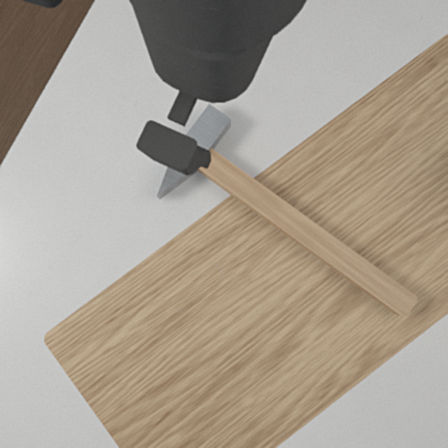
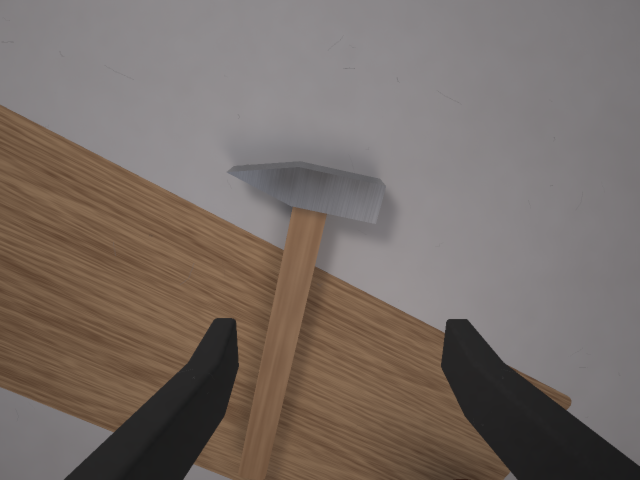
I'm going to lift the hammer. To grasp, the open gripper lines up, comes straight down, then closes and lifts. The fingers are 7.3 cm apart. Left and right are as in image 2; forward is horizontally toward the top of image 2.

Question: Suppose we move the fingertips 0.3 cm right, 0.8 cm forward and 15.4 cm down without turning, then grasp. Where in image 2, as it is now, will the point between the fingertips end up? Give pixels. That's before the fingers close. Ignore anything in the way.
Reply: (331, 210)

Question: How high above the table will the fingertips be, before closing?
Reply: 1.0 cm

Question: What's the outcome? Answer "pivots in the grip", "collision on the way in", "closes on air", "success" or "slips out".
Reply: success

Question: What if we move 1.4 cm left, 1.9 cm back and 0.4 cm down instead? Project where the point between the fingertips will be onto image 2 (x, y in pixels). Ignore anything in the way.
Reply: (302, 383)

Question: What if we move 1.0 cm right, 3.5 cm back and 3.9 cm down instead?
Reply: (356, 362)

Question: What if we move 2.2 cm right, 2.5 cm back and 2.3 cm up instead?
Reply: (411, 451)

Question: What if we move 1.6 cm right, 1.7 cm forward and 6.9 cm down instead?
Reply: (365, 237)
